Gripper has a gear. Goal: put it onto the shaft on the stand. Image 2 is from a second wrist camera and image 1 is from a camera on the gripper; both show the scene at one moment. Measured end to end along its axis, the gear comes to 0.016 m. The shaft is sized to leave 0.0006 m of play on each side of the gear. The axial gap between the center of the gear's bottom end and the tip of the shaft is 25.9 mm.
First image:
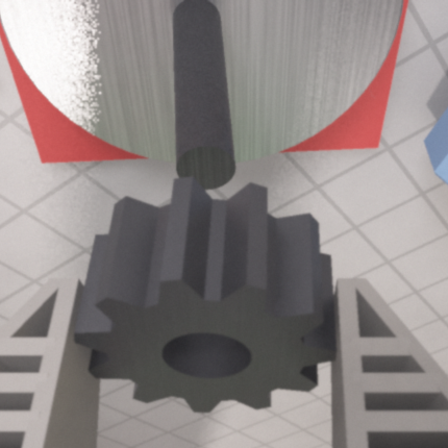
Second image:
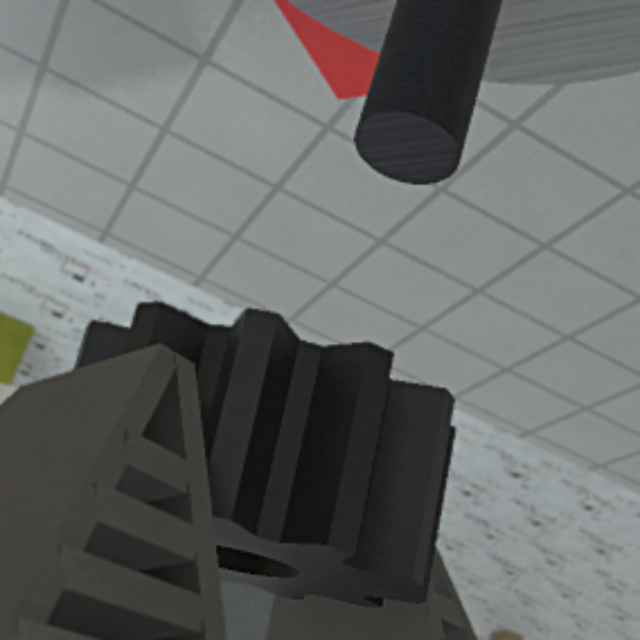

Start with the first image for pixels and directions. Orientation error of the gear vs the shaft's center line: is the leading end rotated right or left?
Right
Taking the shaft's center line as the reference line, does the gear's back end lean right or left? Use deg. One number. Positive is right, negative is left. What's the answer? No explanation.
-6.3
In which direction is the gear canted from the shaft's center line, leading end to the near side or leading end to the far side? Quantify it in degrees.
Near side, 0.5°
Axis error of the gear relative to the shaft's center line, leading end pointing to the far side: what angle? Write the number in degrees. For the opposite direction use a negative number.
-0.5
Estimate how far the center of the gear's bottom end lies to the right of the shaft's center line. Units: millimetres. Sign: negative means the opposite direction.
0.3
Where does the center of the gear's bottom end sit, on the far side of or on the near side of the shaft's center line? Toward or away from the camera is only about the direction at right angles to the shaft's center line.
Near side
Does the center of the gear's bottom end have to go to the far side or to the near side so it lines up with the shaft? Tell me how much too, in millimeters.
Far side, 6.6 mm
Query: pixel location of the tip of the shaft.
(206, 168)
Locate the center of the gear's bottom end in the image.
(214, 260)
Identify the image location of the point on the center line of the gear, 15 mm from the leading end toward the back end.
(207, 351)
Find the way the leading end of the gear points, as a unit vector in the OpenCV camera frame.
[0.00, -0.81, 0.59]
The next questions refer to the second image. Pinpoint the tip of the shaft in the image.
(406, 149)
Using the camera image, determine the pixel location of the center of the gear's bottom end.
(272, 386)
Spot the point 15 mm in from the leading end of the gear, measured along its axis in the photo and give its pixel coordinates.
(234, 550)
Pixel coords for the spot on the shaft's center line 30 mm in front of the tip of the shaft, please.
(325, 431)
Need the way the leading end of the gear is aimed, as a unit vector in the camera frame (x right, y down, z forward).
[0.19, -0.94, 0.29]
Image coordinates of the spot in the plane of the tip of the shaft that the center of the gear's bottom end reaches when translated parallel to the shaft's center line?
(345, 154)
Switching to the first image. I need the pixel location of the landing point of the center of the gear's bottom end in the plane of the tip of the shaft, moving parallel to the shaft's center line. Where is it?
(206, 139)
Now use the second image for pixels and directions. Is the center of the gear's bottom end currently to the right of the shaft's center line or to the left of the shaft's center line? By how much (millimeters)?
Left, 5.5 mm
